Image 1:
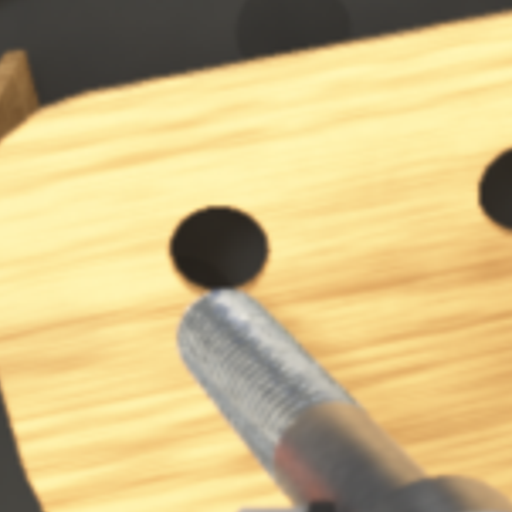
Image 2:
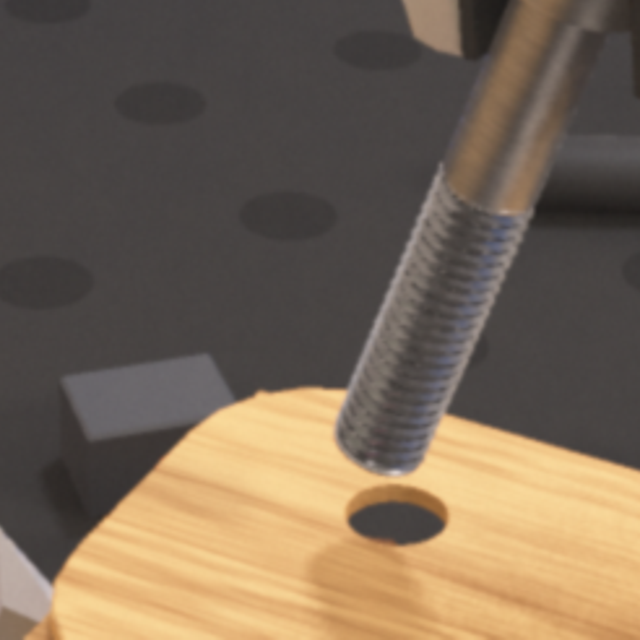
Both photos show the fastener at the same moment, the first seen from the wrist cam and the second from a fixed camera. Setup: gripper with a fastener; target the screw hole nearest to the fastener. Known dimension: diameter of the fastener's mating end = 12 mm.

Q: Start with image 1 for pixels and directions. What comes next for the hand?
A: Tilt the fastener's back end 16° left and 6° away from the camera, pivoting on its tip. Move the fastener 0.8 mm left and 5.4 mm toward the camera. Then slide it straight in.
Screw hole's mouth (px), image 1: [219, 252]
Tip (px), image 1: [221, 333]
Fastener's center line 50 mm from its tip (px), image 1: [358, 490]
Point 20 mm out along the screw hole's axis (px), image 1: [215, 314]
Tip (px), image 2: [377, 445]
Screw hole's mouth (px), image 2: [396, 514]
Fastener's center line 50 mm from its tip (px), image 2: [515, 120]
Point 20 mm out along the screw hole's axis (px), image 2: [403, 379]
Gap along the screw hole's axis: 13.3 mm
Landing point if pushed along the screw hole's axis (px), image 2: [373, 535]
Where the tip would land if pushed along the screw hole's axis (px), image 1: [223, 291]
